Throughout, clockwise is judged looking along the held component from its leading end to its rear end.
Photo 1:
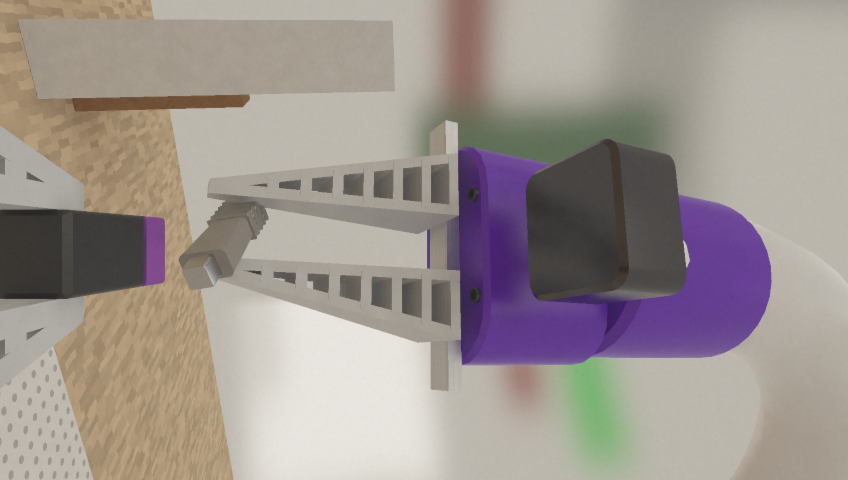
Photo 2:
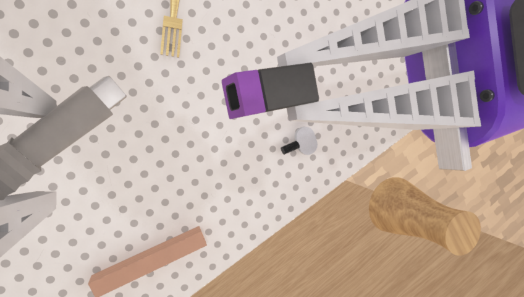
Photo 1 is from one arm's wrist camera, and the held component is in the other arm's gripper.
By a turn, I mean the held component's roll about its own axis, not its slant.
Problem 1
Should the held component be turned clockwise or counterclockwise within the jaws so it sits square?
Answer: Clockwise

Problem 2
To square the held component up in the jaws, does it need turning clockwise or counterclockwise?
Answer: Clockwise
